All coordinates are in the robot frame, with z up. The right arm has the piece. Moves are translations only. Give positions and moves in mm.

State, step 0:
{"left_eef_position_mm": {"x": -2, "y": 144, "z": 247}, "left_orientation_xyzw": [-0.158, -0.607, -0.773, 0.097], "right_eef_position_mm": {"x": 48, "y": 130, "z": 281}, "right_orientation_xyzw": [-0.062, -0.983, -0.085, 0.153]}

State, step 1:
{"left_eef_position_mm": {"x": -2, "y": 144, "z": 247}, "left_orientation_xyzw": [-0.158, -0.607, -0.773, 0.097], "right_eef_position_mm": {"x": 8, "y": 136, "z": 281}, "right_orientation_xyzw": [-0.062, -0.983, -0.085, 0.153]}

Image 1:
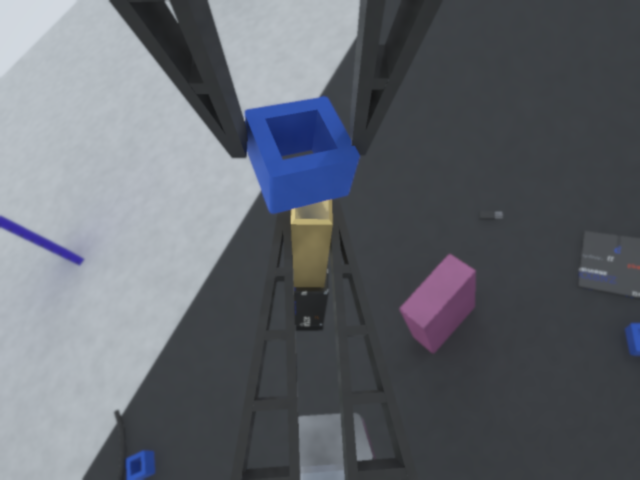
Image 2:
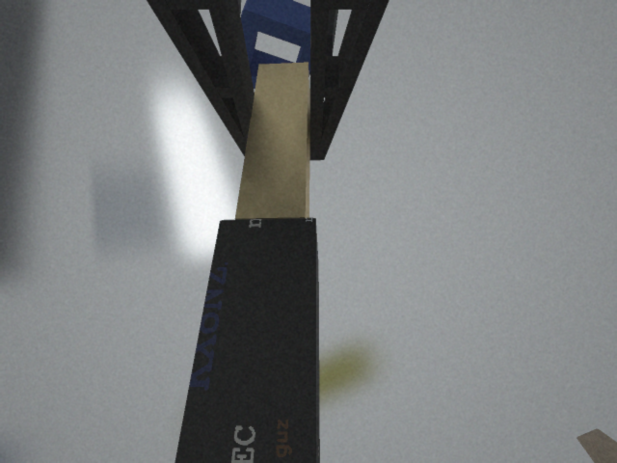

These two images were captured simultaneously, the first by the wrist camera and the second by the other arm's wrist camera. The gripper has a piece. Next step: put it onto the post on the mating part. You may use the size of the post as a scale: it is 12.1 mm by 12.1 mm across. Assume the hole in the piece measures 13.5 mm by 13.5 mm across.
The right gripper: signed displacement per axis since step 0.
{"x": -40, "y": 6, "z": 0}

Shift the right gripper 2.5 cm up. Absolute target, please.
{"x": 8, "y": 136, "z": 306}

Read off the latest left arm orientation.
[-0.158, -0.607, -0.773, 0.097]
